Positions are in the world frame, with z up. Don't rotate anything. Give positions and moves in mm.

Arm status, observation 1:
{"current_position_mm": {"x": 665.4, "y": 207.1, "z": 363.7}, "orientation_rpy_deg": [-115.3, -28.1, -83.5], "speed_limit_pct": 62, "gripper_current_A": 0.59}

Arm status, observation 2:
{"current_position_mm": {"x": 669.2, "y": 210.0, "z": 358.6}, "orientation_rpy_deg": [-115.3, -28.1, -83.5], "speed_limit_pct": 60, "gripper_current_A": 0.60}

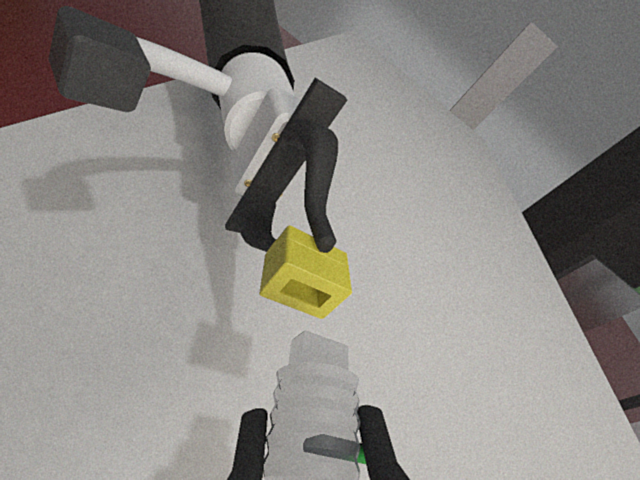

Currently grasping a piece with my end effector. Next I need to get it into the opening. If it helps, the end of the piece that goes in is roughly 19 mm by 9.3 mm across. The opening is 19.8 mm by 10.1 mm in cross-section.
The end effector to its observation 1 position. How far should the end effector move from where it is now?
{"x": -3.8, "y": -2.9, "z": 5.1}
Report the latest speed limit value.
60%
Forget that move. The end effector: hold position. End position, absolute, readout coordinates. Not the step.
{"x": 669.2, "y": 210.0, "z": 358.6}
